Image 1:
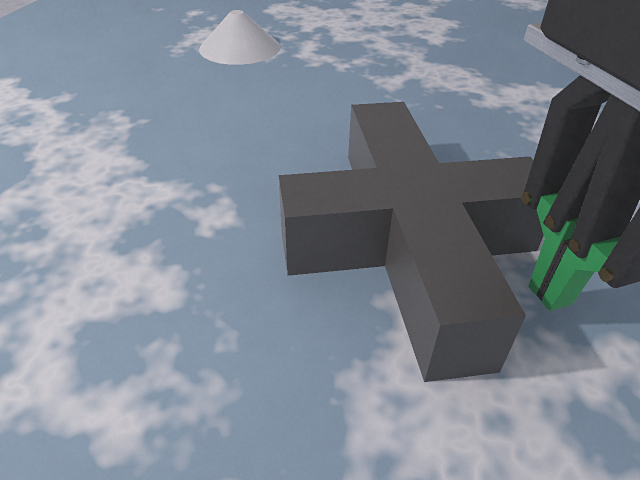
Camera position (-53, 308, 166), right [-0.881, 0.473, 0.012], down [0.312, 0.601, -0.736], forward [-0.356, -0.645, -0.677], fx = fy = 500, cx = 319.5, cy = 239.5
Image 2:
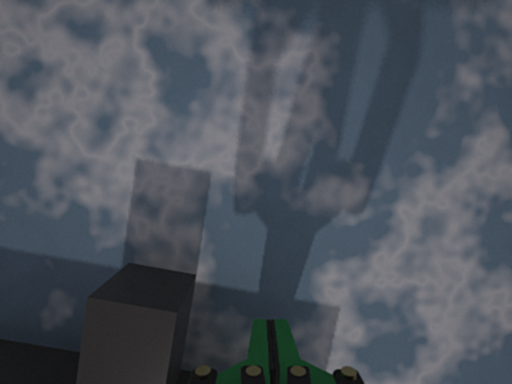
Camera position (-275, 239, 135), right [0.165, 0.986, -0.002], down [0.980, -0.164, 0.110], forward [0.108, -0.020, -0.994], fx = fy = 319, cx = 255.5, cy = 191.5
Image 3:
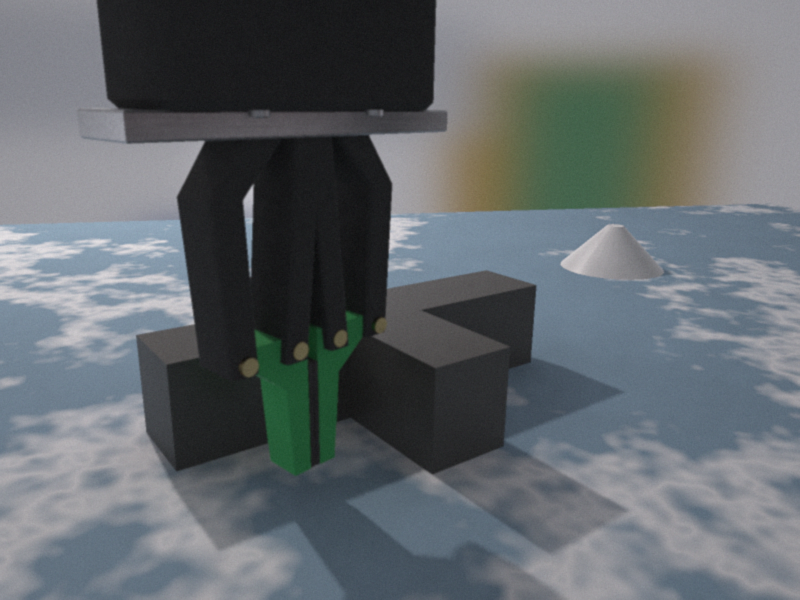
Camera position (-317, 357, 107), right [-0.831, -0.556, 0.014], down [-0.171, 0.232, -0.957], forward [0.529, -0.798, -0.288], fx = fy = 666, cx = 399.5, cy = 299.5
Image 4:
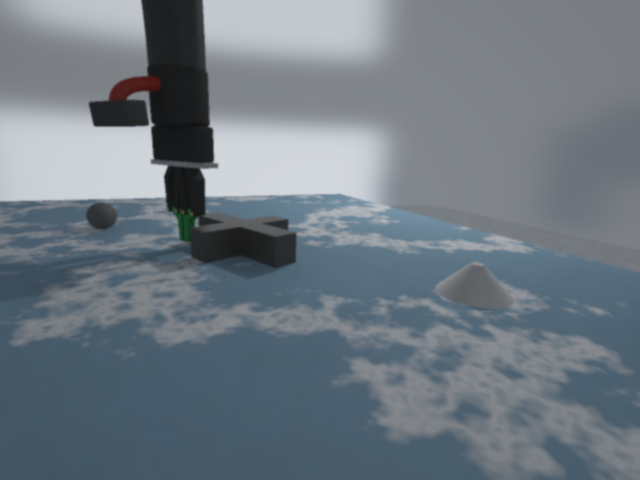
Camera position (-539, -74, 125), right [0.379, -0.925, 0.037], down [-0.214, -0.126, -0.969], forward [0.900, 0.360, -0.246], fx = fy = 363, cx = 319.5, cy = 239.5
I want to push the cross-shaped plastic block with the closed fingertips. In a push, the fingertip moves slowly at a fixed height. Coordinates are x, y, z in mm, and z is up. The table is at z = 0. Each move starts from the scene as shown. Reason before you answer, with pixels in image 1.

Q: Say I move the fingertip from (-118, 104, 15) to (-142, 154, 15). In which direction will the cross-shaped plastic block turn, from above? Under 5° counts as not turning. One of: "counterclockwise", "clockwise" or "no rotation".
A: Center of mass: (412, 214)
Path: (240, 177) to (328, 220)
Looking along the push, its line passes 25 mm right of the center of mass.
Pushing on the right turns it counterclockwise.
Answer: counterclockwise

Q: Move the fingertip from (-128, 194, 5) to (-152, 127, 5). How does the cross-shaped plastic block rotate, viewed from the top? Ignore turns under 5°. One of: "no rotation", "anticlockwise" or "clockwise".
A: Center of mass: (412, 214)
Path: (344, 302) to (320, 199)
Looking along the push, its line passes 39 mm left of the center of mass.
Pushing on the left turns it clockwise.
Answer: clockwise

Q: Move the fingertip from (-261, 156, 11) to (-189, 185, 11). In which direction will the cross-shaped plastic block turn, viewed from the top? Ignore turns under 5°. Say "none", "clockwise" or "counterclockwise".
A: Center of mass: (412, 214)
Path: (518, 164) to (448, 235)
Looking along the push, its line passes 18 mm left of the center of mass.
Pushing on the left turns it clockwise.
Answer: clockwise
